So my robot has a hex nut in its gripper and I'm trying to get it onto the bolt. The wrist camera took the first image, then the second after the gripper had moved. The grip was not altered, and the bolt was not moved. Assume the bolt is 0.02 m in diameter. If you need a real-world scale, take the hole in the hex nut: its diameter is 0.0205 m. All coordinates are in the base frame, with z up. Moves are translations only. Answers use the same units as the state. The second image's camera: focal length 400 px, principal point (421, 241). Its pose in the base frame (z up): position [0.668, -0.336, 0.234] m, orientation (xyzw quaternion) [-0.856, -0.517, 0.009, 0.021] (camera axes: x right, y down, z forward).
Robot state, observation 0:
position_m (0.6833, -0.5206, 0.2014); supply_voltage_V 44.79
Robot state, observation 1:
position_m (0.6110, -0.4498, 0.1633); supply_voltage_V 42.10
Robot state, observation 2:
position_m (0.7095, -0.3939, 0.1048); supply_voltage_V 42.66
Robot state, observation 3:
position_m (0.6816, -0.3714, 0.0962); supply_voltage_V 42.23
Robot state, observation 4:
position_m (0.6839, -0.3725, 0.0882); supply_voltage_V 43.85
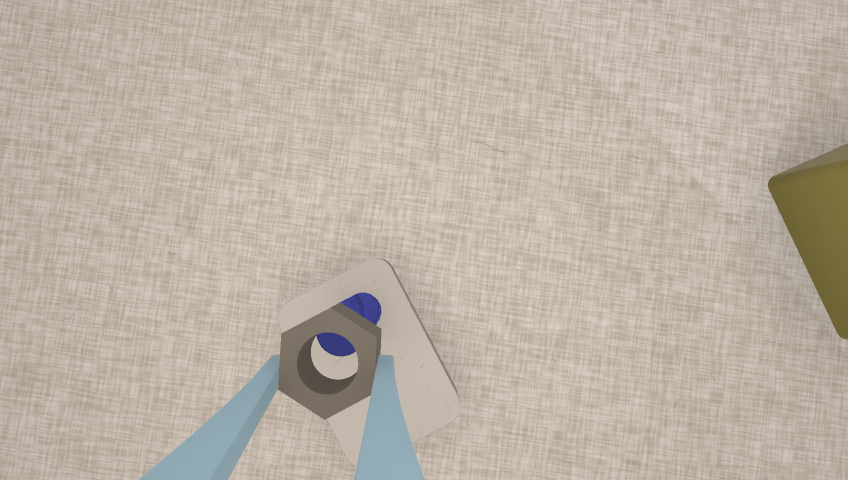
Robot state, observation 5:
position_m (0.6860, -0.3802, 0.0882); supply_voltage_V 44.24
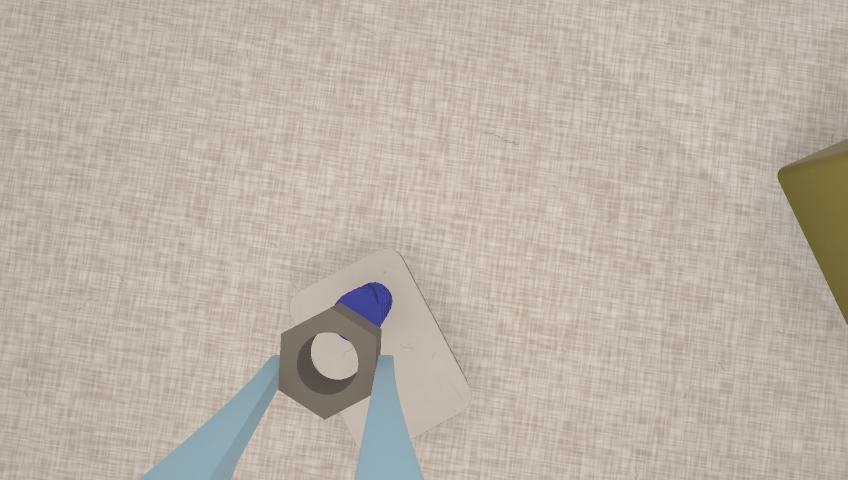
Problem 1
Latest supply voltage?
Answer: 44.24 V
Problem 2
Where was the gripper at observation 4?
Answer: (0.6839, -0.3725, 0.0882)
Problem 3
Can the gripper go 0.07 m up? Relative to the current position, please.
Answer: (0.0000, 0.0000, 0.0700)
